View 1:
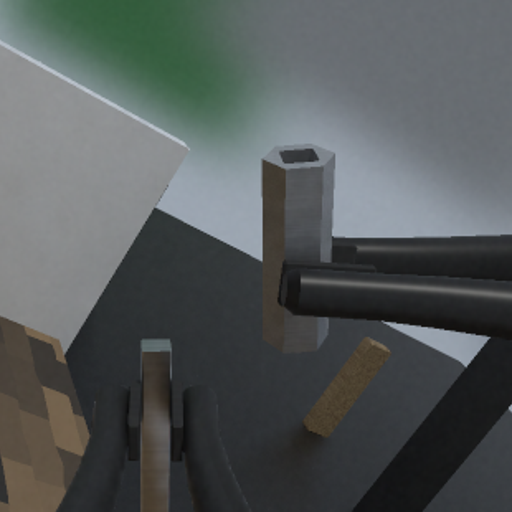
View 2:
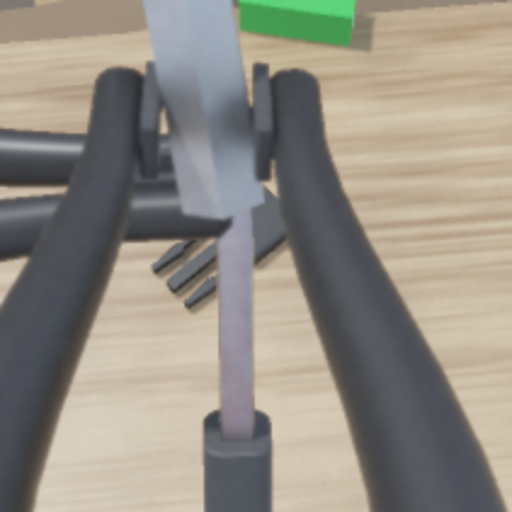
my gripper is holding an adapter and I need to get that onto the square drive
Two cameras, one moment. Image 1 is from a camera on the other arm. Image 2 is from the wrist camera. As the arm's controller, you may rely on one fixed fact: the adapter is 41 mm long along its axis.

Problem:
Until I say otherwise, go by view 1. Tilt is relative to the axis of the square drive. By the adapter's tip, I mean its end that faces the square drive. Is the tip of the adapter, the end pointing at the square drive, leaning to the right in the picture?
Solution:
Yes

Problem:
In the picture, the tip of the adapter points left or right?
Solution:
right

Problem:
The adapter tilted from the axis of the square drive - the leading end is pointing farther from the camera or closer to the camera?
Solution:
farther

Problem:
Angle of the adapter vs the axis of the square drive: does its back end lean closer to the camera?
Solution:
yes

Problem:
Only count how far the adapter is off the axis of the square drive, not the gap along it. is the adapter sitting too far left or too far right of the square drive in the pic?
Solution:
too far right

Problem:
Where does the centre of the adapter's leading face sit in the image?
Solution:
[295, 337]

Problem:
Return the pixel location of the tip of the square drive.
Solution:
[156, 345]

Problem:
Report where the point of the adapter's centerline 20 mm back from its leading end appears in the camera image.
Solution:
[296, 253]

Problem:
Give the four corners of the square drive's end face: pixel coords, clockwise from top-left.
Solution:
[140, 339], [170, 339], [171, 351], [141, 351]

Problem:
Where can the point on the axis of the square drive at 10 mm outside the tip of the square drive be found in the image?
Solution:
[156, 301]

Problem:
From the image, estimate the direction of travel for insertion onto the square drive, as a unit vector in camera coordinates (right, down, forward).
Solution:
[-0.01, 0.92, 0.40]

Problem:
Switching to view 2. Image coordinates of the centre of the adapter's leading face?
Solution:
[223, 198]

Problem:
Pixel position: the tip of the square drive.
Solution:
[232, 118]

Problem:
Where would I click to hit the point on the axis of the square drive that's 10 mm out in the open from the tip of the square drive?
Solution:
[232, 65]

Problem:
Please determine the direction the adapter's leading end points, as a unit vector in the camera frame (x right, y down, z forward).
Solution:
[0.16, 0.94, 0.30]

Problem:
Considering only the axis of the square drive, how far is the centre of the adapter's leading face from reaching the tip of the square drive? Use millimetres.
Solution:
2.2 mm

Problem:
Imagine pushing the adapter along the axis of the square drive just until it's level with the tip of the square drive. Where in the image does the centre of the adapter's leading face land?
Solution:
[224, 211]

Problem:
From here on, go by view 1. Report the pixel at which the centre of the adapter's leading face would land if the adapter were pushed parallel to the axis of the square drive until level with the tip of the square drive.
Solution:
[294, 347]

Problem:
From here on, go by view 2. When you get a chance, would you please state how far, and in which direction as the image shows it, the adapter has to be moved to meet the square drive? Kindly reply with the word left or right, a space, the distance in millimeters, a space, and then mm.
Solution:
right 1.6 mm

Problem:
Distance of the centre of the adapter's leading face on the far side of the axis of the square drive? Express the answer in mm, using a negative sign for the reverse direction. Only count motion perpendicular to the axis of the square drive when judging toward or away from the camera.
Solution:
-29.5
